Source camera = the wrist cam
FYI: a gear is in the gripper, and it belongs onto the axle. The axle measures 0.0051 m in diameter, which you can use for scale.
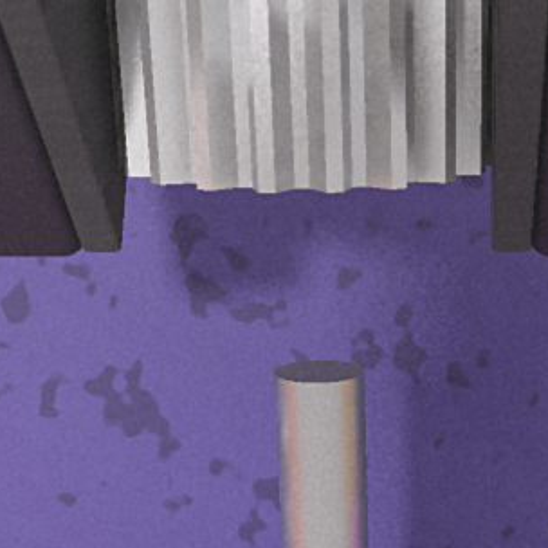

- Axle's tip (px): (319, 371)
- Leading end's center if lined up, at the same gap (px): (311, 163)
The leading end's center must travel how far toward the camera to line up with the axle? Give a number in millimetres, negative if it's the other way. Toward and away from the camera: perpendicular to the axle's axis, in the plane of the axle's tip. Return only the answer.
0.0
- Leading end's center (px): (308, 163)
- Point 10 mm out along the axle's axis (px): (312, 187)
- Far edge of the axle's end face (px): (318, 360)
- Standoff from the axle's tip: 11.3 mm
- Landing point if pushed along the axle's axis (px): (316, 371)
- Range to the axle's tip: 9.7 cm
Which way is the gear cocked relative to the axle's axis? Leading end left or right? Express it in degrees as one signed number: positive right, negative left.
0
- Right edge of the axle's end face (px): (364, 370)
